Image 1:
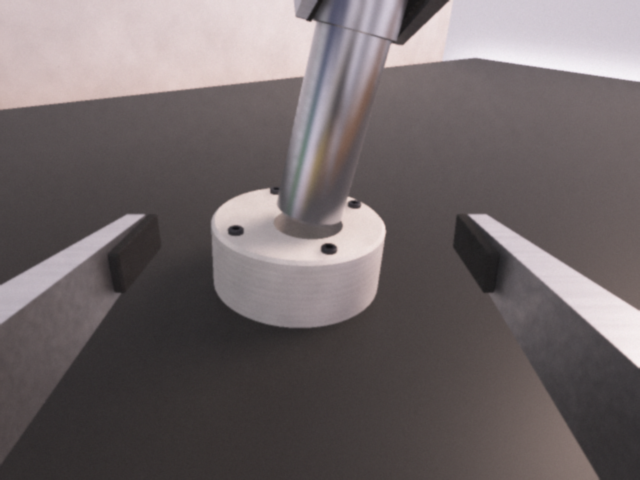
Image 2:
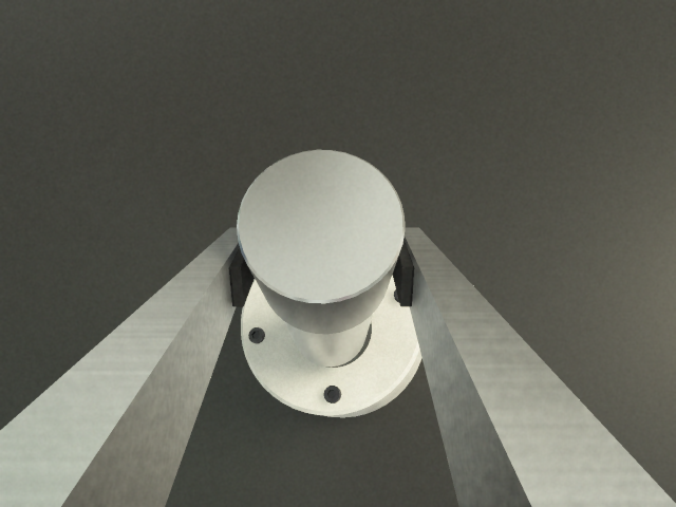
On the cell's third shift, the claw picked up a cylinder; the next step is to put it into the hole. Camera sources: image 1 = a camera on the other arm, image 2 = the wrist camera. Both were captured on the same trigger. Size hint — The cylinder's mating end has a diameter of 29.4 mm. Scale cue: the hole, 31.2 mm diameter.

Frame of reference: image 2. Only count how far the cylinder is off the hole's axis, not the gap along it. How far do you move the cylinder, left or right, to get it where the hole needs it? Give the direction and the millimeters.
1 mm right
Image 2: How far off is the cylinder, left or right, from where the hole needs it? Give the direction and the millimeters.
1 mm left
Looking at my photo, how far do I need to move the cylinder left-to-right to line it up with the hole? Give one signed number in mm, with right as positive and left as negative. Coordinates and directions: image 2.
+1 mm
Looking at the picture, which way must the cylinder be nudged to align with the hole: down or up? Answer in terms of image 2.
Up
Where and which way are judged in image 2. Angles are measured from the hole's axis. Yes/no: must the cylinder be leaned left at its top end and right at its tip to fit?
yes
